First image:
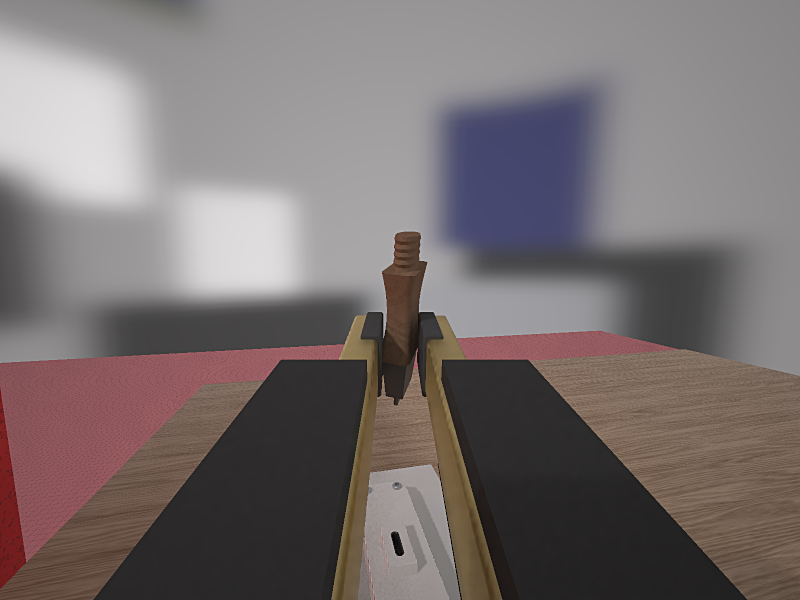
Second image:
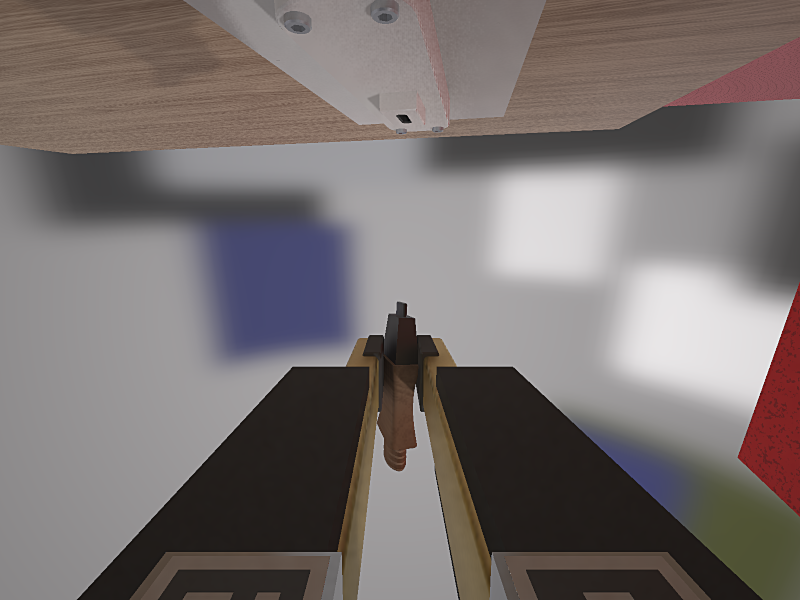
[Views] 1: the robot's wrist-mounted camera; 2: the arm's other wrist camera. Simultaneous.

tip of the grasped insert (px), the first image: (398, 398)
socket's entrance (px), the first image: (397, 543)
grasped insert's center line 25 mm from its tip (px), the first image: (401, 343)
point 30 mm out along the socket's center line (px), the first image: (397, 479)
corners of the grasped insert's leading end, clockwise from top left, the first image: (399, 390), (403, 391), (397, 405), (393, 405)
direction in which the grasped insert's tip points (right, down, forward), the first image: [-0.05, 0.94, 0.33]
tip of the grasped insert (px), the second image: (401, 302)
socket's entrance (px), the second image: (404, 119)
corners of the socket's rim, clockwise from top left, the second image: (396, 115), (405, 114), (411, 122), (403, 123)
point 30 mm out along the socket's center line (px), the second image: (403, 207)
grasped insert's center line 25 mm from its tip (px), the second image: (398, 362)
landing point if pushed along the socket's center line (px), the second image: (402, 118)
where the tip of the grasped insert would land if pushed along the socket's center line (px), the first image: (398, 546)

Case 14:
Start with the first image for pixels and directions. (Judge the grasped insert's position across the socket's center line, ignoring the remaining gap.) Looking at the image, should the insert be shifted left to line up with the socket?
Yes

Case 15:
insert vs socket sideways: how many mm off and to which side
0.8 mm, right

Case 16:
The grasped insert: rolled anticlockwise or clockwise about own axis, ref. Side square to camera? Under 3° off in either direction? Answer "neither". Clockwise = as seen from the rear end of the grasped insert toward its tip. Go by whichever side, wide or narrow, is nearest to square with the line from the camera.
clockwise

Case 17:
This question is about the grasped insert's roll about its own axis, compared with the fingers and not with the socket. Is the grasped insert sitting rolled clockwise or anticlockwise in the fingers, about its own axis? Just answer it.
clockwise

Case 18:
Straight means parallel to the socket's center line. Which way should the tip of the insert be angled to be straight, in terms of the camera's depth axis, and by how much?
Toward the camera, 12°

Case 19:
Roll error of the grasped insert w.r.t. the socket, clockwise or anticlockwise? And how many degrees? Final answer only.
27° clockwise

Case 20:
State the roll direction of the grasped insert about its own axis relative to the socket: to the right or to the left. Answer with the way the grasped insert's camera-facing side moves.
left

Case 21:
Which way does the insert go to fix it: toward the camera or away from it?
Away from the camera, 1.5 mm.

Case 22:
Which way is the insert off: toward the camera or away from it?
Toward the camera, 1.5 mm.

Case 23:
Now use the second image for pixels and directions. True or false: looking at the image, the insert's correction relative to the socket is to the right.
True

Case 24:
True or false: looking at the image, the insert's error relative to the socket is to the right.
False
